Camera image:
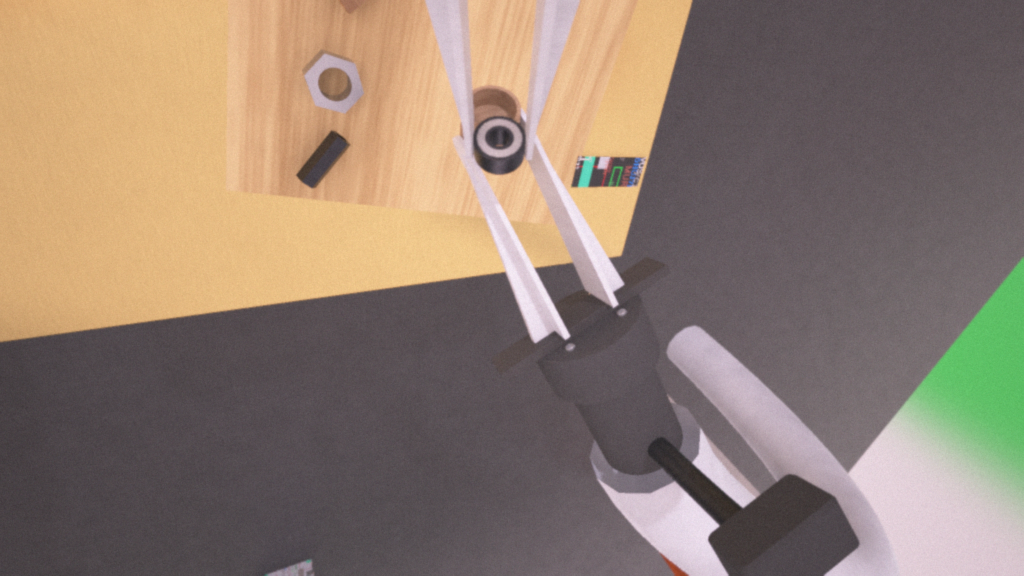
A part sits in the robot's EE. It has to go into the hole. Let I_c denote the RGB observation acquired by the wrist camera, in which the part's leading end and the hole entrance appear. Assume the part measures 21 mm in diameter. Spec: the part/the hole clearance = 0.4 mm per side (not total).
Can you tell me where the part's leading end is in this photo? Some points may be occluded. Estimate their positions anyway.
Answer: (499, 152)

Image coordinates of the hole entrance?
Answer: (492, 107)

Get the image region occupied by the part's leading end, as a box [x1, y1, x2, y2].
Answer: [473, 131, 524, 175]

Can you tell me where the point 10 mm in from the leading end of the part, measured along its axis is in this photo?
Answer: (499, 137)

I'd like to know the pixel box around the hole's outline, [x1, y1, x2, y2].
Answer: [466, 88, 517, 128]

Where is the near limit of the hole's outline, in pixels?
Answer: (490, 128)

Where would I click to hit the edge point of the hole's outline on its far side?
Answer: (493, 88)

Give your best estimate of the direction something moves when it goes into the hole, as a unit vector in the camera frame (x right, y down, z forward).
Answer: [-0.08, 0.37, 0.93]

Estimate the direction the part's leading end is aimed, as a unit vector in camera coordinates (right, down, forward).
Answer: [-0.04, 0.32, 0.95]

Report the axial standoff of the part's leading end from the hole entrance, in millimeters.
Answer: 2

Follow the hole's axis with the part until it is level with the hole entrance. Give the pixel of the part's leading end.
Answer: (498, 156)

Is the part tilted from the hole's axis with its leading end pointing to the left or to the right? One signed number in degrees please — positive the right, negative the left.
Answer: +2

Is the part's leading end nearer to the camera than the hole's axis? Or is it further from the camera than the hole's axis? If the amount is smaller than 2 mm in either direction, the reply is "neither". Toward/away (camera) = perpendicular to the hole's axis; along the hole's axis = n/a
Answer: nearer

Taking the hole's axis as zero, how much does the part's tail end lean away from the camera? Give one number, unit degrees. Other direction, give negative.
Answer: -3

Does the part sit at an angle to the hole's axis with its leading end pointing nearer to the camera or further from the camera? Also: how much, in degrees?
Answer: 3 degrees further

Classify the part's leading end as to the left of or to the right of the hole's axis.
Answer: right
